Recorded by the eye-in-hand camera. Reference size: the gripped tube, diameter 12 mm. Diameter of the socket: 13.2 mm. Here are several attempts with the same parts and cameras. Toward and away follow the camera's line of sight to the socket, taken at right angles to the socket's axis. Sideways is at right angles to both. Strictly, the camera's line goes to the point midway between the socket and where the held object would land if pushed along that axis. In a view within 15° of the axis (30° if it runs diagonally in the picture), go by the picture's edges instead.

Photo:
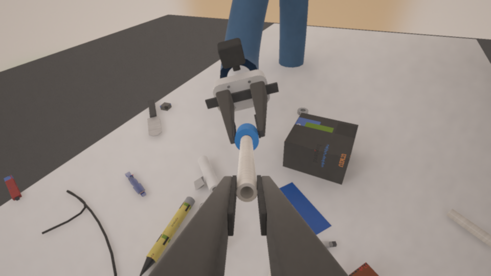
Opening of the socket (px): [246, 140]
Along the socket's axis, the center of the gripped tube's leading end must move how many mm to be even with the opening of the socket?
Can't tell exactly from nearly end-on: roughly 4 to 32 mm. A side view would settle it.

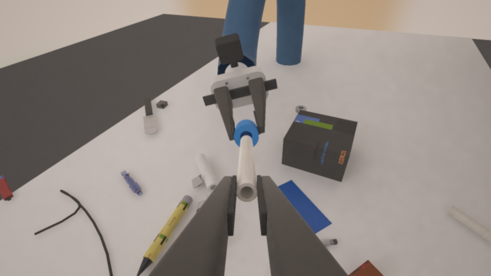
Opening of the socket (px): [246, 137]
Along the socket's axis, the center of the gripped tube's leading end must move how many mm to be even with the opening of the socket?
Can't tell exactly from nearly end-on: roughly 0 to 27 mm. A side view would settle it.

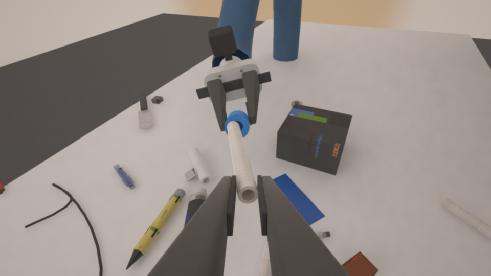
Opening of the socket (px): [237, 127]
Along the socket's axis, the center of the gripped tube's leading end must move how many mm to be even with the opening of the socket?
Can't tell exactly from nearly end-on: roughly 1 to 28 mm. A side view would settle it.

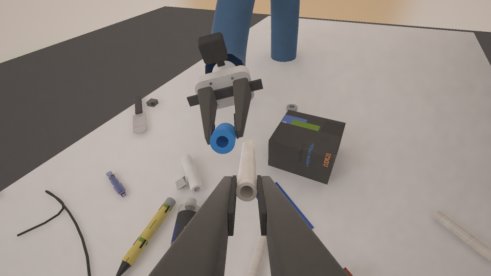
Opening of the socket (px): [222, 142]
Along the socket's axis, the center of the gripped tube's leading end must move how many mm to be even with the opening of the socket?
Can't tell exactly at this size: roughly 0 to 20 mm. A closer look would help.

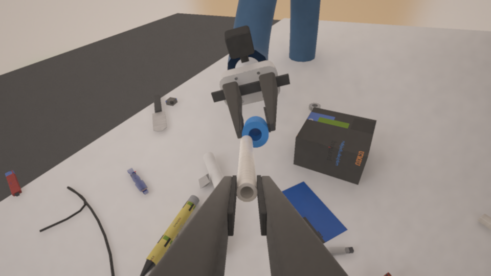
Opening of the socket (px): [255, 134]
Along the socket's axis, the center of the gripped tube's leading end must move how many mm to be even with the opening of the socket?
Can't tell exactly from nearly end-on: roughly 0 to 9 mm. A side view would settle it.

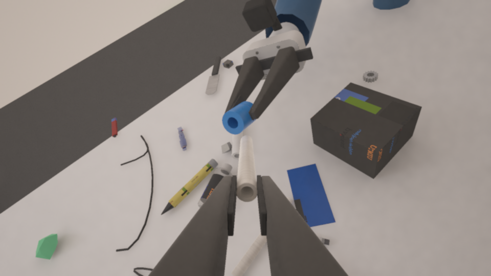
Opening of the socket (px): [232, 123]
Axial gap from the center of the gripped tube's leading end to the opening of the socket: 15 mm

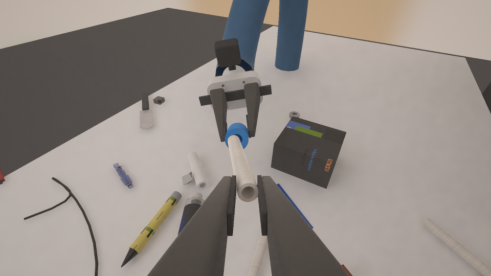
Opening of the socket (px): [236, 139]
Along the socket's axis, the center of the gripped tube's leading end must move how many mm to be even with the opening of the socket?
Can't tell exactly from nearly end-on: roughly 11 to 39 mm. A side view would settle it.
